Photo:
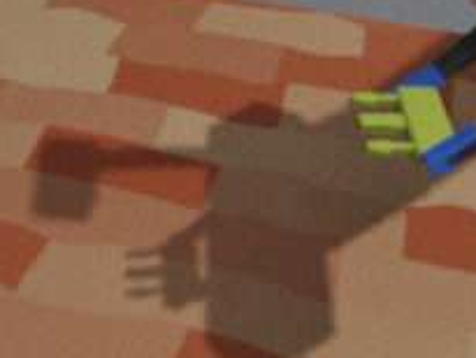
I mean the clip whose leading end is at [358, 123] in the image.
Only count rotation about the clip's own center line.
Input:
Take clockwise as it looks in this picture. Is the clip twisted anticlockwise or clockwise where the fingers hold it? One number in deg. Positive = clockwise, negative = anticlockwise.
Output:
+15

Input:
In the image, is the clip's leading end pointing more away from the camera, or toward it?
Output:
toward
